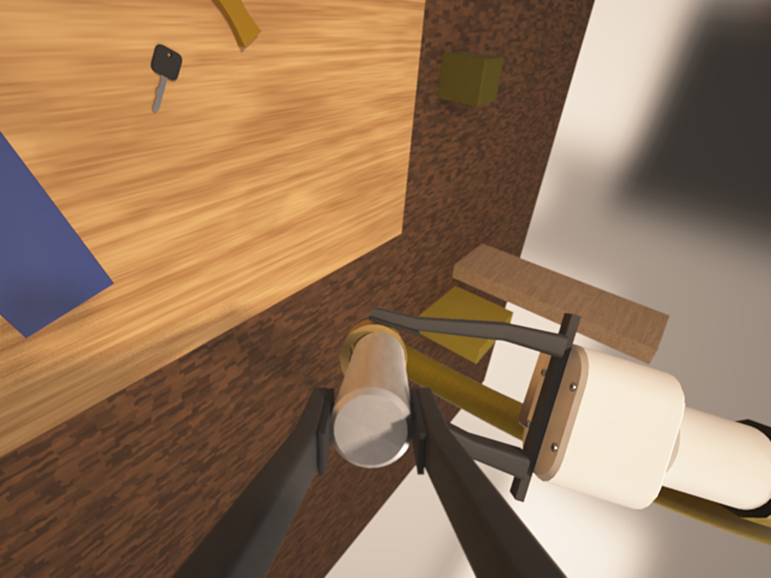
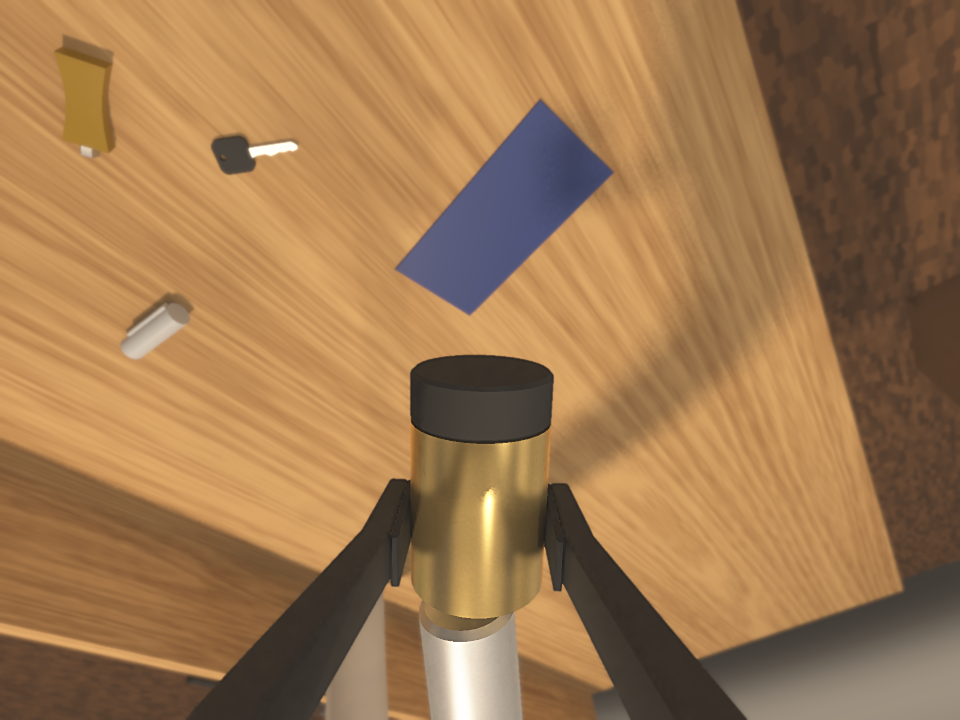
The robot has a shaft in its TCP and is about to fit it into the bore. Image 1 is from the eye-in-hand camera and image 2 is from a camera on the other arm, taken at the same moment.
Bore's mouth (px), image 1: [373, 358]
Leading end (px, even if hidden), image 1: [378, 356]
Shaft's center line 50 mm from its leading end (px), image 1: [375, 388]
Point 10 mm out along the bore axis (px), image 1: [373, 361]
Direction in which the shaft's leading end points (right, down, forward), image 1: [0.01, -0.10, 0.99]
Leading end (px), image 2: [465, 600]
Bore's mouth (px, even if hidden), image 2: [476, 573]
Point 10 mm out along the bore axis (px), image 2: [475, 604]
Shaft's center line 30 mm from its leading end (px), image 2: [474, 690]
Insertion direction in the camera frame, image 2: [0.03, -0.98, -0.22]
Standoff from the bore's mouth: 7.3 mm
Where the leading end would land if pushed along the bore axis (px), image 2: [466, 577]
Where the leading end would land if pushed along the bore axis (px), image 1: [378, 354]
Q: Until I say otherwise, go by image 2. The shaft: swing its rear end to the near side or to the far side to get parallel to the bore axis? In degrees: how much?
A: Near side, 1°
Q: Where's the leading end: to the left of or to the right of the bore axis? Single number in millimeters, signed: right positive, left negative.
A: -2.8
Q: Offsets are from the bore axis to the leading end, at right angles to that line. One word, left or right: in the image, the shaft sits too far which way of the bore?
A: left
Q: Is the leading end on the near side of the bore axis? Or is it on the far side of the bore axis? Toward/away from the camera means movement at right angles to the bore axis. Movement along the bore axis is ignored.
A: Near side
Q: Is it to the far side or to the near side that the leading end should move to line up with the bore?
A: Far side
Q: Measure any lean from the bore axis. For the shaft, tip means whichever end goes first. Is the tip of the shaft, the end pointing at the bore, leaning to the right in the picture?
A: No
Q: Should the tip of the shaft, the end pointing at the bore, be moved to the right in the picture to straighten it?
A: Yes
